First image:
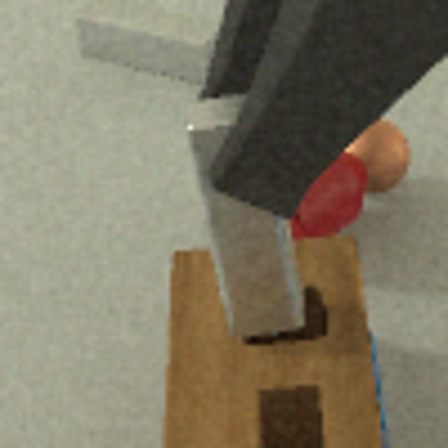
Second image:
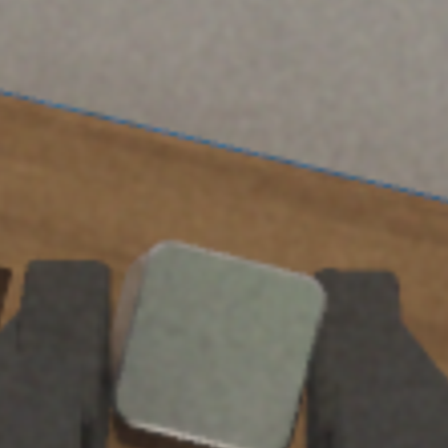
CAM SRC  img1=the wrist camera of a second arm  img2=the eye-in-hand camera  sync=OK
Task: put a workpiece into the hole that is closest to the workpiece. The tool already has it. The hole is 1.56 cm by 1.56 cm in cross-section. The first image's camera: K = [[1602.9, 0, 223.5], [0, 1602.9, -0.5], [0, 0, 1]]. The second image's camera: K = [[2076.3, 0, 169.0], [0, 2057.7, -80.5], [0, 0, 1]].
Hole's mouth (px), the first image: [283, 314]
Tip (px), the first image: [267, 317]
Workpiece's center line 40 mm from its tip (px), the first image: [225, 112]
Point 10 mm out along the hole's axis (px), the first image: [278, 269]
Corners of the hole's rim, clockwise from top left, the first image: [240, 292], [323, 284], [328, 337], [241, 345]
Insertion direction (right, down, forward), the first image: [0.12, 0.89, 0.44]
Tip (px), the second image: [185, 342]
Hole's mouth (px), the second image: [205, 379]
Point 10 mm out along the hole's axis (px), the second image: [191, 386]
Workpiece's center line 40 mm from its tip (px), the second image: [218, 349]
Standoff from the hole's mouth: 1.6 mm
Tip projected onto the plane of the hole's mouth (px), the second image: [187, 342]
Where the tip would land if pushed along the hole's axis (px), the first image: [268, 324]

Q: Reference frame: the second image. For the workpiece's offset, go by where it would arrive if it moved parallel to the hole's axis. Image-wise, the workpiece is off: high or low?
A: High

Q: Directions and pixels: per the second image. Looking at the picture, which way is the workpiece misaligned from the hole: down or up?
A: Up

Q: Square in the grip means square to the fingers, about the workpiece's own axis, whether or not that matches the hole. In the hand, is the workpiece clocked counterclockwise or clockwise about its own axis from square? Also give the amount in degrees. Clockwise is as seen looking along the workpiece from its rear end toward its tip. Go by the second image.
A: Clockwise, 12°

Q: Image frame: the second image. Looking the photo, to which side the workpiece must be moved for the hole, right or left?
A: Right

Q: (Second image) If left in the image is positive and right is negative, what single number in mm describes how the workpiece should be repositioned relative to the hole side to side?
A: -1.7 mm

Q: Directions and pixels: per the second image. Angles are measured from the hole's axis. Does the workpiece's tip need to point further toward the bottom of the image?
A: No

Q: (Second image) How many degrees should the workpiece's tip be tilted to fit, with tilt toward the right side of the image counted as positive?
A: 11°

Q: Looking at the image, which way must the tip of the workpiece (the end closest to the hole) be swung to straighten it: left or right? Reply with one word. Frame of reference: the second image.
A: right

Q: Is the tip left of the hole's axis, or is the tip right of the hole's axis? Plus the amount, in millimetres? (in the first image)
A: Left, 3.0 mm

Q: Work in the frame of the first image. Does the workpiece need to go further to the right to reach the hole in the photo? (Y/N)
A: Y

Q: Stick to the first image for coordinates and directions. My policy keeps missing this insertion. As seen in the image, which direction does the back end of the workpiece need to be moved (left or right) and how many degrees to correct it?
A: Right, 4 degrees
